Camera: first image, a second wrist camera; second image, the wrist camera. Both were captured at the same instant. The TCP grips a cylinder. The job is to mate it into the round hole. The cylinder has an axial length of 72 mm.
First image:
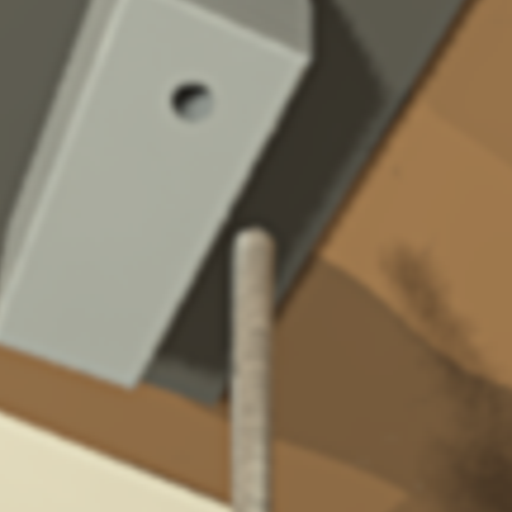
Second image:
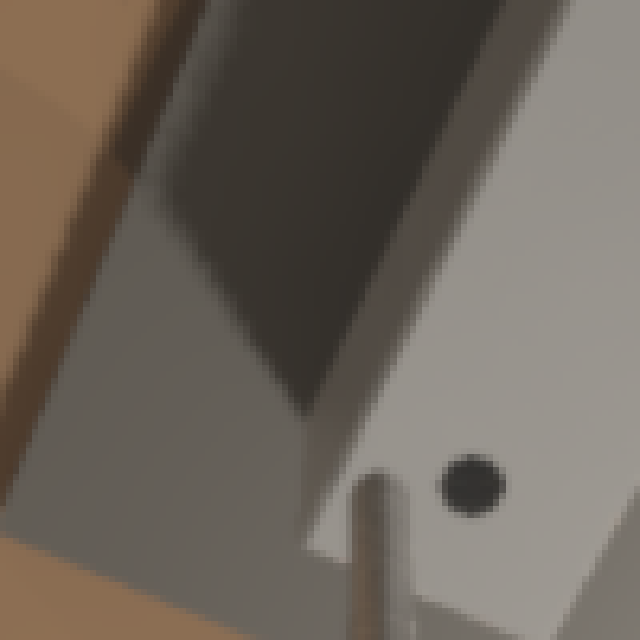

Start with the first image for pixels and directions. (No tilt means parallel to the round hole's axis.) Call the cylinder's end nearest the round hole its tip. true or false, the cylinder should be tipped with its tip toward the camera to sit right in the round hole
false
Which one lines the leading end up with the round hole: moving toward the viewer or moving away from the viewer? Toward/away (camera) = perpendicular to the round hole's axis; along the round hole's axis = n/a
Toward
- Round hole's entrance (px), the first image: (192, 102)
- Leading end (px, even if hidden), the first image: (254, 242)
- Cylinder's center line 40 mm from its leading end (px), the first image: (252, 480)
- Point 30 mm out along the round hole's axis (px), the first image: (184, 243)
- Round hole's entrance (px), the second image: (472, 486)
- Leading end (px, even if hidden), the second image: (379, 497)
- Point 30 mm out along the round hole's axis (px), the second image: (487, 637)
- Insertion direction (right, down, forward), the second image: [-0.01, -0.55, 0.84]
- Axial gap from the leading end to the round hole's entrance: 19.9 mm
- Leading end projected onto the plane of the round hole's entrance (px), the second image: (378, 407)
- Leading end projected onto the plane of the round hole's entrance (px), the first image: (254, 152)
